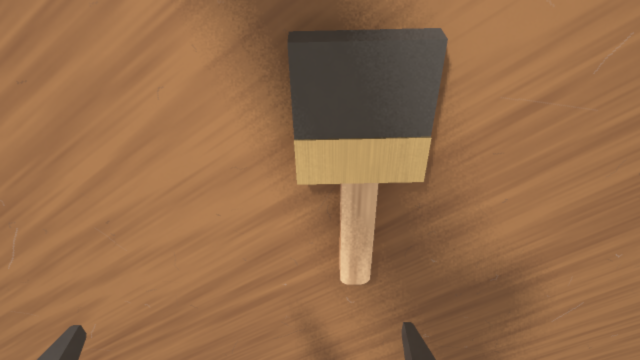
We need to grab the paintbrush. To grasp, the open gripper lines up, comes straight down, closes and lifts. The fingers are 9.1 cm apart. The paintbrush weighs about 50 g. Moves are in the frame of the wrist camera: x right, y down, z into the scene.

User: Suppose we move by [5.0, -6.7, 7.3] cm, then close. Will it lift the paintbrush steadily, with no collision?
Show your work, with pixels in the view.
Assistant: Open fingertips: [282, 126] and [481, 125]
Their height above the table: 0.7 cm
Way in: clear.
The fingers overlap it by 0.5 cm from their tips.
Width at the pads: 6.2 cm
Once gripped, the pads press on it head-on.
Weight: about 50 g
Center of mass: [360, 156], 1.8 cm horizontally from the middle of where it's gripped
The pads can hold that.
Answer: Yes
